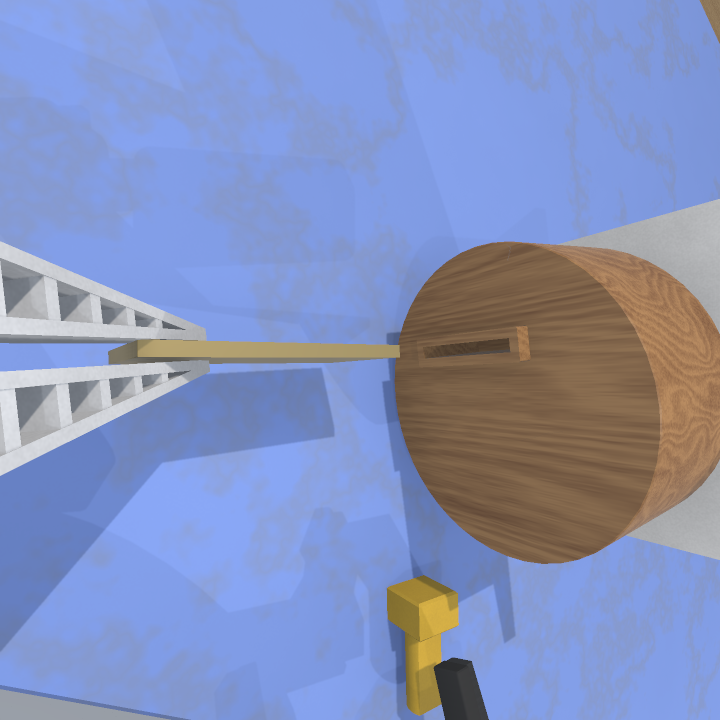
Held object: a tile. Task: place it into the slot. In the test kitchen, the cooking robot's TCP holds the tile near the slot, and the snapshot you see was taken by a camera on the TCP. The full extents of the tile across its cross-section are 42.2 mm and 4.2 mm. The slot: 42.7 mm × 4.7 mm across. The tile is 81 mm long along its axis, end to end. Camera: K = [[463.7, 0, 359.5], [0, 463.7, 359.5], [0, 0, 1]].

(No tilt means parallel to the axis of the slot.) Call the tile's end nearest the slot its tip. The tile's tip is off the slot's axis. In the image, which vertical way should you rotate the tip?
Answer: Up
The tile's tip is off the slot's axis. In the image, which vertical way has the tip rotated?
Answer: Down
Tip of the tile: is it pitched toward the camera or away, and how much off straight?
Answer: Away, 3.3°
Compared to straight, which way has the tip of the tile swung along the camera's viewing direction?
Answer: Away from the camera
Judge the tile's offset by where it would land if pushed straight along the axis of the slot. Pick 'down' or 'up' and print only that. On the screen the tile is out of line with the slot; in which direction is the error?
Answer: up
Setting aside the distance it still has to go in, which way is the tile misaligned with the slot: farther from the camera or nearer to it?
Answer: Farther
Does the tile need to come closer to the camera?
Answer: Yes.
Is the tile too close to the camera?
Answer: No.
